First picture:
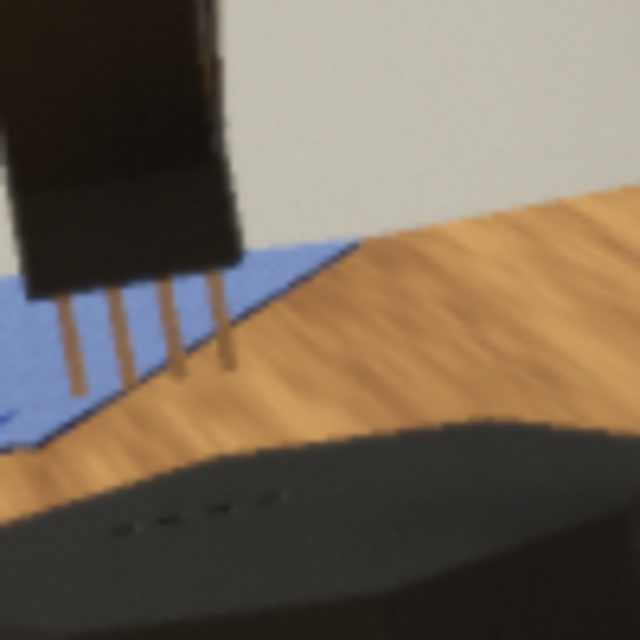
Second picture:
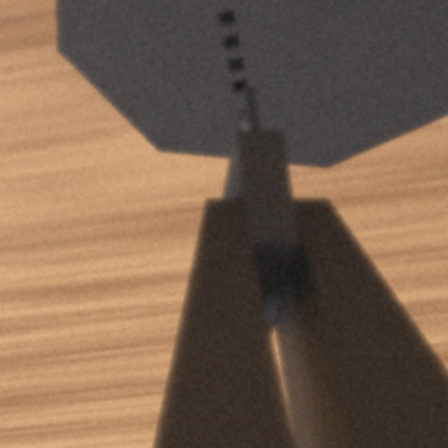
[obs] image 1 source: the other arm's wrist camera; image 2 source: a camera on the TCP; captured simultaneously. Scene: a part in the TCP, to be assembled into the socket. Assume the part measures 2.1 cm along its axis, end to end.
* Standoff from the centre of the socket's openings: 10 mm
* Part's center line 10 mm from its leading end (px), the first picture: (130, 242)
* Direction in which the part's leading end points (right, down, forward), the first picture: [0.16, 0.98, 0.10]
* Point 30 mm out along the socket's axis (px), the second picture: (270, 276)
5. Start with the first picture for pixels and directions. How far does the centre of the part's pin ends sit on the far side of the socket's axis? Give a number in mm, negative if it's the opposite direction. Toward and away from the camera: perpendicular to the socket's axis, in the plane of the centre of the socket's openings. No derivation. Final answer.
0
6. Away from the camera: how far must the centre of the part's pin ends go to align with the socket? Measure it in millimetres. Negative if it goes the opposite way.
0
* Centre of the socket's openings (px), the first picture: (197, 514)
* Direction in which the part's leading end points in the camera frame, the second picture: [0.05, -0.73, 0.68]
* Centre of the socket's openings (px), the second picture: (234, 53)
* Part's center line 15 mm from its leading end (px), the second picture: (254, 239)
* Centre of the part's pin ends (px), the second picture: (241, 125)
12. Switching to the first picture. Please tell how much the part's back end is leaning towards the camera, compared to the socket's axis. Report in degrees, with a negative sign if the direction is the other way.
-2
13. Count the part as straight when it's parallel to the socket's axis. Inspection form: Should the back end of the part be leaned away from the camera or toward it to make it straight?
The back end should be leaned 2° toward the camera.
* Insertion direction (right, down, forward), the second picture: [0.03, -0.72, 0.69]
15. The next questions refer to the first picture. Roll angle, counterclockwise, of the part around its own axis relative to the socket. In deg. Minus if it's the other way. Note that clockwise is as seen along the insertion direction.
-16
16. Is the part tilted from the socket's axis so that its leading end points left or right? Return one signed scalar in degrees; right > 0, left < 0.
0
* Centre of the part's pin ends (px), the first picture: (155, 383)
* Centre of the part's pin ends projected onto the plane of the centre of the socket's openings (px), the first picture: (178, 516)
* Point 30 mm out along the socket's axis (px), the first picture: (124, 94)
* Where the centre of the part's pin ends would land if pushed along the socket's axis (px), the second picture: (231, 62)
